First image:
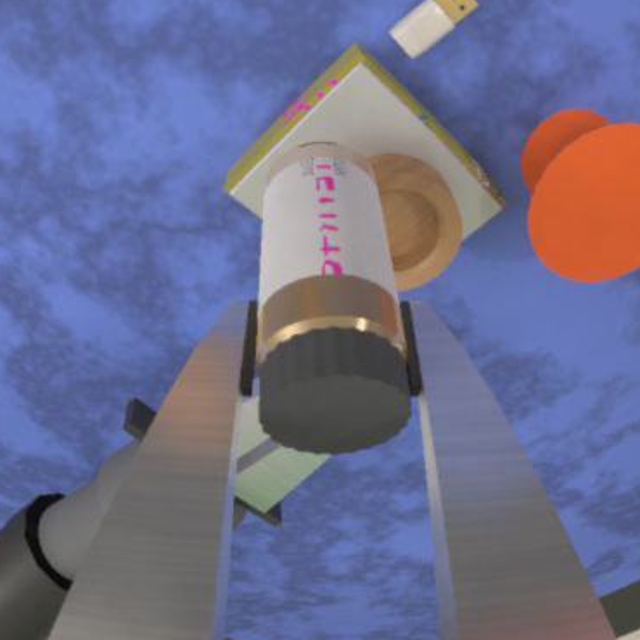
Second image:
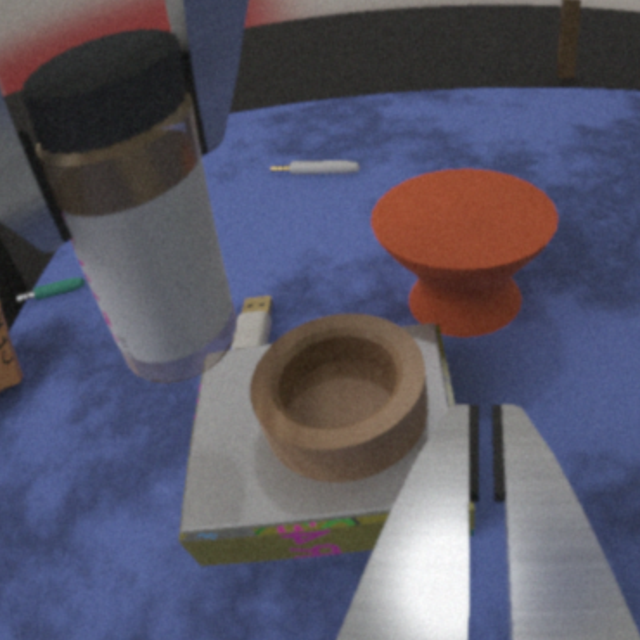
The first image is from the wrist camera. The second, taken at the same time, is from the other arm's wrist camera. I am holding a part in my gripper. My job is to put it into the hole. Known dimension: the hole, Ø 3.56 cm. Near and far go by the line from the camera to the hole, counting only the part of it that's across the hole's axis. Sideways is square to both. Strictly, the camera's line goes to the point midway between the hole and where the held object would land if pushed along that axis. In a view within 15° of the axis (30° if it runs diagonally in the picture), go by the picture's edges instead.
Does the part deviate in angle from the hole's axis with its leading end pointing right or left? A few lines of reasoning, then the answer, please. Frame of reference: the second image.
Leading end at [180, 338]
50 mm back along its center line: [132, 191]
If it were straight, that would be at [115, 185]
The difference has a component of 17.0 px right
At about 4.31 px/mm, that's 17.0 / 4.31 = 3.9 mm
Its back end leans asin(3.9 / 50) = 4° that way, so its leading end points left
=> Left
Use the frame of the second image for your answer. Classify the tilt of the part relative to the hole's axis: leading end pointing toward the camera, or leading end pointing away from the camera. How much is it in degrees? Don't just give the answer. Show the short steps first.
Leading end at [180, 338]
50 mm back along its center line: [132, 191]
If it were straight, that would be at [115, 185]
The difference has a component of 10.9 px toward the camera
At about 1.75 px/mm, that's 10.9 / 1.75 = 6.2 mm
Its back end leans asin(6.2 / 50) = 7° that way, so its leading end points away from the camera
=> 7 degrees away
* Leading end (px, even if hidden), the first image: [320, 184]
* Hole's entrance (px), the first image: [393, 236]
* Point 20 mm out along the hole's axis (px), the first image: [400, 268]
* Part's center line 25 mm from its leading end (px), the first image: [323, 237]
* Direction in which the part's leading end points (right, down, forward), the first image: [-0.03, -0.73, 0.69]
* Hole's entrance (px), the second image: [335, 374]
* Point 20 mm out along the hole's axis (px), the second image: [323, 324]
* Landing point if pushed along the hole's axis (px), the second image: [203, 383]
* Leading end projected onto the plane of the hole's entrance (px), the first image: [319, 158]
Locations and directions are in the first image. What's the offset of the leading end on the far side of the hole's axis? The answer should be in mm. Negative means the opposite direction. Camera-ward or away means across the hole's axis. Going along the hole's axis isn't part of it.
-35.7
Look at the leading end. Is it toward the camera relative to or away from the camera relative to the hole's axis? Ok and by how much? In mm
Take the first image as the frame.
35.7 mm toward
